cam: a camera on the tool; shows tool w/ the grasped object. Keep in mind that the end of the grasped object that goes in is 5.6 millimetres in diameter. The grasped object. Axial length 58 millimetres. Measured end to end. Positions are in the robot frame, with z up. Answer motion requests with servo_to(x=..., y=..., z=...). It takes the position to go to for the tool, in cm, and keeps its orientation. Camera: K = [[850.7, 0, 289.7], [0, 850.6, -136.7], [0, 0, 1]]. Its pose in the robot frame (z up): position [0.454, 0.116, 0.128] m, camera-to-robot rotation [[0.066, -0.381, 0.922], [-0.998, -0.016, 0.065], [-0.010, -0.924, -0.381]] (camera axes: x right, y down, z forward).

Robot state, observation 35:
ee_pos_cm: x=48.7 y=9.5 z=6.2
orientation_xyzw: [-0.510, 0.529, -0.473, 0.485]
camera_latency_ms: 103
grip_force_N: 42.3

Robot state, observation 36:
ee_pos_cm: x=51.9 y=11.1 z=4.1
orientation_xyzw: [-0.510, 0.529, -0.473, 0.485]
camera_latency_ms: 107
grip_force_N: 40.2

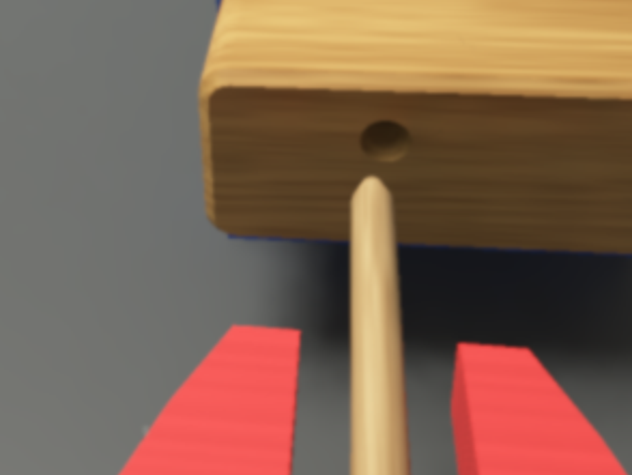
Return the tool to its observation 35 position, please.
servo_to(x=48.7, y=9.5, z=6.2)

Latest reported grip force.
40.2 N
